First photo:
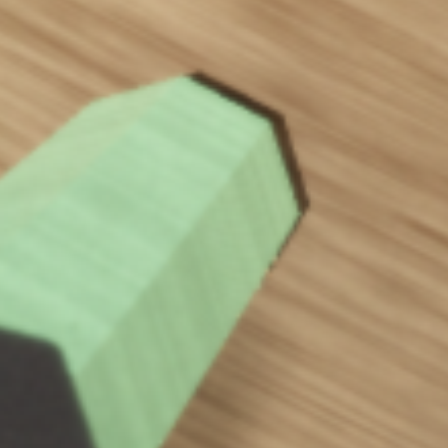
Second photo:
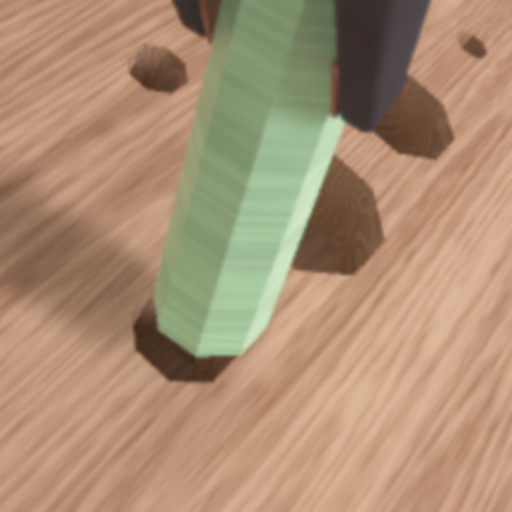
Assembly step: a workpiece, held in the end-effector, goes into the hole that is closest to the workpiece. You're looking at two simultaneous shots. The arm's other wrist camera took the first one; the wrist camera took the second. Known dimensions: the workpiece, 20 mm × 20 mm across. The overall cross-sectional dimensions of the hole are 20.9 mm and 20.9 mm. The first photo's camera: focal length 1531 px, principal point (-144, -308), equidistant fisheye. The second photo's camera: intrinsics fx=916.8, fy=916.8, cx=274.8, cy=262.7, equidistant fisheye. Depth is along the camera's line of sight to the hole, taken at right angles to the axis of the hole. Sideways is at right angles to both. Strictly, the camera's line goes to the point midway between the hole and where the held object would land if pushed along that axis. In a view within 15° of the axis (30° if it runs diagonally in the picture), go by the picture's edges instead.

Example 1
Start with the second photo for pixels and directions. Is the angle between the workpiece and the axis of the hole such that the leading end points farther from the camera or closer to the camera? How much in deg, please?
2.7 degrees closer
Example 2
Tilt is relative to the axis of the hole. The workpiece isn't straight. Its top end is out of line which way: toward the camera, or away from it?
away
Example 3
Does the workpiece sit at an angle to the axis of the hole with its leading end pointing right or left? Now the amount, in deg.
12.8 degrees right
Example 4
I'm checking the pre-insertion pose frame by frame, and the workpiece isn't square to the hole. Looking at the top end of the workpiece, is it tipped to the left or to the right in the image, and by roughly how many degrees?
To the left, about 12.8°
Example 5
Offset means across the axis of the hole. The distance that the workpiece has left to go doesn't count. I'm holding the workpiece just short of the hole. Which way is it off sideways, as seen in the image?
Right.
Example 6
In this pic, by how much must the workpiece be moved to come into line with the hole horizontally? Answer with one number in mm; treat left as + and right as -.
+1.2 mm
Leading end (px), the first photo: (174, 197)
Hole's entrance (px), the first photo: (187, 192)
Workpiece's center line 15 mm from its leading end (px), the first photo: (120, 261)
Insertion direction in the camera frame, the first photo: [0.35, 0.17, 0.92]
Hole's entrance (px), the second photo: (185, 332)
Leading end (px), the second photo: (209, 310)
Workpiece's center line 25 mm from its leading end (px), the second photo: (237, 217)
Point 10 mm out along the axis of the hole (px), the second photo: (202, 308)
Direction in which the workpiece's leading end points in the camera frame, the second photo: [-0.24, 0.65, 0.72]
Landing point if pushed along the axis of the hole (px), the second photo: (190, 335)
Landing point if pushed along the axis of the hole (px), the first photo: (191, 180)
